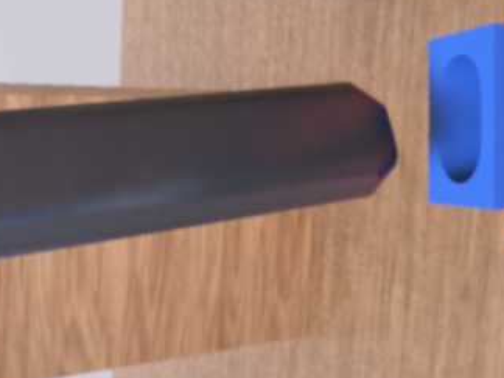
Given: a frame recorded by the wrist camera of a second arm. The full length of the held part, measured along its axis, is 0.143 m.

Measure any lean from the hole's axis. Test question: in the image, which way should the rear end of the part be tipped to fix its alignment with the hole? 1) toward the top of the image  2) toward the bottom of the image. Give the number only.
1
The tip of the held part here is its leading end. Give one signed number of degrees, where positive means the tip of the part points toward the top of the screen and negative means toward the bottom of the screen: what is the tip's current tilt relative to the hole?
7.1
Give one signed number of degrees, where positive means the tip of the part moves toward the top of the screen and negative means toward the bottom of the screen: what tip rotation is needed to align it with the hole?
-7.1
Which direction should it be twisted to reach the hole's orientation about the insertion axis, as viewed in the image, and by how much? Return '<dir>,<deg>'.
clockwise,19.5
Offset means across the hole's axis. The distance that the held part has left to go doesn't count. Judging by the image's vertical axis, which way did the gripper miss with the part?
Down
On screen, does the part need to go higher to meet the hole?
Yes
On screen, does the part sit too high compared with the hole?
No
